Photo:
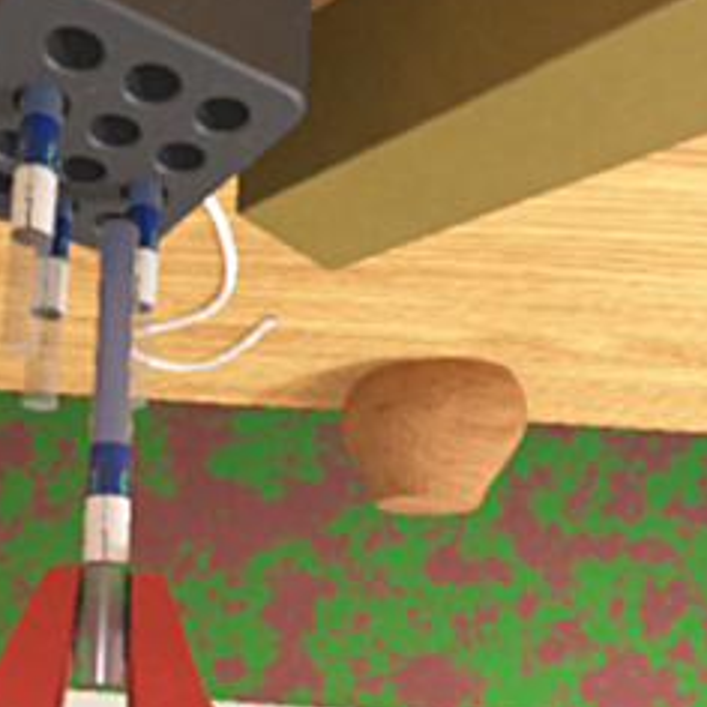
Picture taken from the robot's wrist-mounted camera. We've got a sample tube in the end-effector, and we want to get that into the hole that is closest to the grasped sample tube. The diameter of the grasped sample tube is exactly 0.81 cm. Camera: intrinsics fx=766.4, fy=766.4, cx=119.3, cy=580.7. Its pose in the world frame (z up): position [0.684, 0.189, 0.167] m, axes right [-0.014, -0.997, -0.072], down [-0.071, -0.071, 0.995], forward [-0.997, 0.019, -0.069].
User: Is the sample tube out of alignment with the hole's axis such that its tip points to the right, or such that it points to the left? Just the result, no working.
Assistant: left
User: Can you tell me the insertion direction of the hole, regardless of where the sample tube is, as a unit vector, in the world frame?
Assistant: [0.00, 0.00, -1.00]
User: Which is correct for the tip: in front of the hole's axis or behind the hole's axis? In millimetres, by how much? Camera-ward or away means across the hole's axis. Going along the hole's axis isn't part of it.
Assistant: in front, 3 mm
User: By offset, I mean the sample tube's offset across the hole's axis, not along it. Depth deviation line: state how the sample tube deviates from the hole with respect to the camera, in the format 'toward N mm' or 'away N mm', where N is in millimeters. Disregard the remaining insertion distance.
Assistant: toward 3 mm
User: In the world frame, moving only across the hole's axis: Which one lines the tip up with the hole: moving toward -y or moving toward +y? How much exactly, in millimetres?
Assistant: +y, 3 mm
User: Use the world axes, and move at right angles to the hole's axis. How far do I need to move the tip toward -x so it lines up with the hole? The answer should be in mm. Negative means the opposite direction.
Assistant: 3
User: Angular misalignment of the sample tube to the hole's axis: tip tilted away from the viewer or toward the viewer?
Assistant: away
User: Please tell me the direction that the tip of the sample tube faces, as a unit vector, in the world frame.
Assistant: [-0.05, 0.03, -1.00]
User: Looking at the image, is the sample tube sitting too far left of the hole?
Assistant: No
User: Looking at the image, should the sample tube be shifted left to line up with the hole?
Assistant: Yes
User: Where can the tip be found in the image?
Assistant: x=118, y=229
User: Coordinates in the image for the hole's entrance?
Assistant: x=113, y=133
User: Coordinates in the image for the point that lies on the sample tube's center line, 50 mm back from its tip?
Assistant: x=109, y=468
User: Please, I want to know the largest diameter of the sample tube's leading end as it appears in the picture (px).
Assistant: 36 px
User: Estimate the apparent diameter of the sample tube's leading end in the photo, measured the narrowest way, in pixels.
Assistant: 21 px
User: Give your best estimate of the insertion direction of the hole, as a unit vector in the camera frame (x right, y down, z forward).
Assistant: [0.07, -1.00, 0.07]
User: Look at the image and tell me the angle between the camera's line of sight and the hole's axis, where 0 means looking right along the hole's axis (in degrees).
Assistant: 56°
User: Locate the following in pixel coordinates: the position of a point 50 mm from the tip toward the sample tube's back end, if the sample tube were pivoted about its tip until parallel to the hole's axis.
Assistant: x=100, y=471
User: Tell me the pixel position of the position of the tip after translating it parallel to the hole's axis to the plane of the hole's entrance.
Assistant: x=126, y=125
